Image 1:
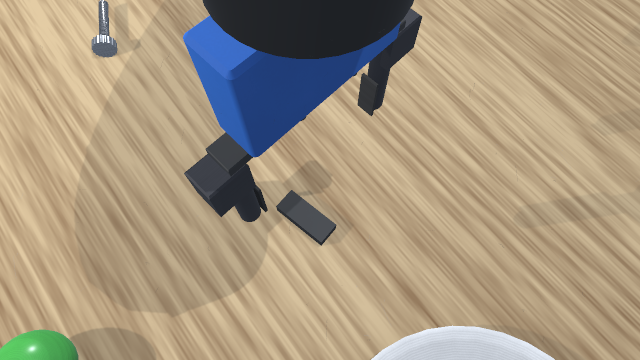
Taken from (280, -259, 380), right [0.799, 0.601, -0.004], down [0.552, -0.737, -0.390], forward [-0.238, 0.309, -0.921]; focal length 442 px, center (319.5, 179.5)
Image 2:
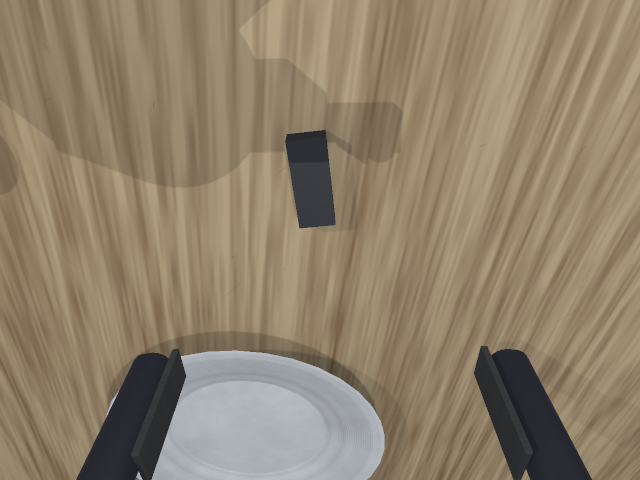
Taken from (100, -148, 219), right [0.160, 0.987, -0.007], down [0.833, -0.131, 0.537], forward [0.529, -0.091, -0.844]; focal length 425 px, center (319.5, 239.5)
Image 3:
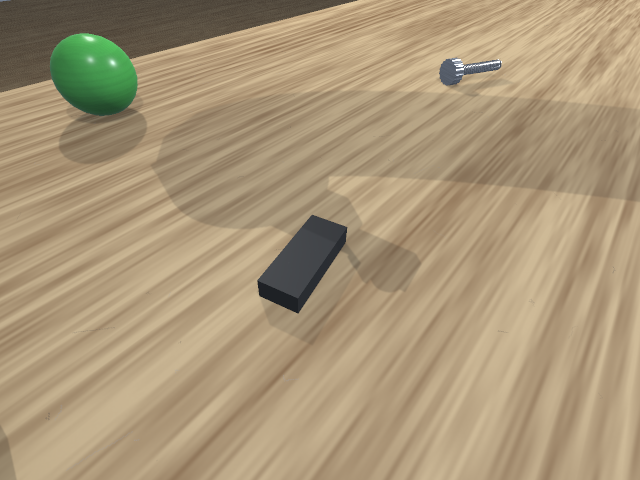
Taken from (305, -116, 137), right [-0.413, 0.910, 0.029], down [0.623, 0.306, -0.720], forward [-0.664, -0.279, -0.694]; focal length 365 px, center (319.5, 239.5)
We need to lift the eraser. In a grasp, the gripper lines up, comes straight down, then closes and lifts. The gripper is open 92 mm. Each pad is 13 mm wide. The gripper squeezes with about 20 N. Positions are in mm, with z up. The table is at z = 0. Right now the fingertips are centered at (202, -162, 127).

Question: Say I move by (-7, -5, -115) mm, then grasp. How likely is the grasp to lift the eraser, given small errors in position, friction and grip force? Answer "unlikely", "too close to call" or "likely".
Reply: too close to call

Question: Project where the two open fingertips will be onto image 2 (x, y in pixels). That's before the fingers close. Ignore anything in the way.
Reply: (229, 185) and (402, 182)

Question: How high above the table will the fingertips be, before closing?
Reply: 12 mm

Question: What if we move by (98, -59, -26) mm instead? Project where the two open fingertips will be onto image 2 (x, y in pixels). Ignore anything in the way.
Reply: (149, 467) and (332, 466)

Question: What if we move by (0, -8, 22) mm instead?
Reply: (131, 428) and (470, 426)

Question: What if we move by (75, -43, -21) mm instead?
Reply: (159, 446) and (359, 445)

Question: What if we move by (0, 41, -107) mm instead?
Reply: (316, 193) and (494, 190)

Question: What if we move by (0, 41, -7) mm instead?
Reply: (311, 331) and (602, 328)

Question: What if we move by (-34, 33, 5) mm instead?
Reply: (256, 272) and (620, 267)

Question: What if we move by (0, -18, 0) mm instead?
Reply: (128, 368) and (417, 365)

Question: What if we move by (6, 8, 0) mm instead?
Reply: (212, 373) and (500, 370)
